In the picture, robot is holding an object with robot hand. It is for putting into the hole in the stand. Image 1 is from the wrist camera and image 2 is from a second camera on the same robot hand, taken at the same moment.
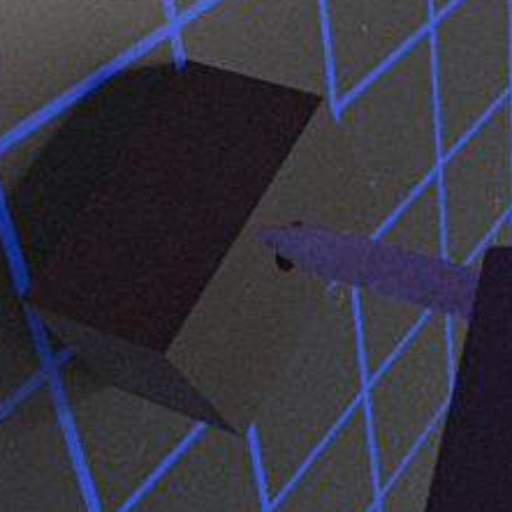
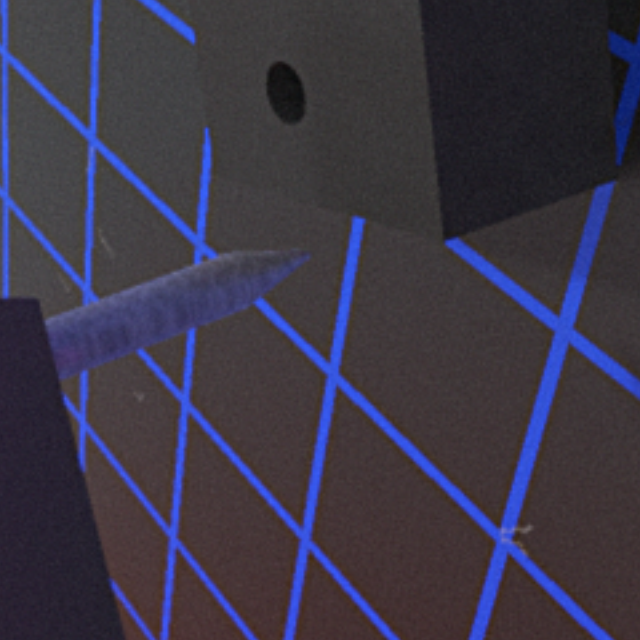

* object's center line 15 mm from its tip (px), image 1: (393, 271)
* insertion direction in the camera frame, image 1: [-0.91, -0.25, 0.35]
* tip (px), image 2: (308, 253)

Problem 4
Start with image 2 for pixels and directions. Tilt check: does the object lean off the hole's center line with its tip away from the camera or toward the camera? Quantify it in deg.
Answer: 1° toward
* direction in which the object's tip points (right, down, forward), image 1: [-0.91, -0.22, 0.37]
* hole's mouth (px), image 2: (285, 93)
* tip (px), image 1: (252, 230)
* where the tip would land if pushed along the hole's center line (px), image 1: (226, 222)
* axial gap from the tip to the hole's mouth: 2.9 mm
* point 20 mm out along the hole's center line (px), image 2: (69, 156)
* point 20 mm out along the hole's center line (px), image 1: (464, 303)
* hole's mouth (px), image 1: (291, 246)
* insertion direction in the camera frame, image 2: [0.89, -0.26, 0.38]
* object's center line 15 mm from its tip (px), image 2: (146, 314)
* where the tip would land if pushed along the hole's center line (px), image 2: (336, 243)

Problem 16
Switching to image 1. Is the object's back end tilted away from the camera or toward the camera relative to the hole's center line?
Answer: toward

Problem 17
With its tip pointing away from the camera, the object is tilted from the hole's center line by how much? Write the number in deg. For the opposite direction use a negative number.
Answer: 2
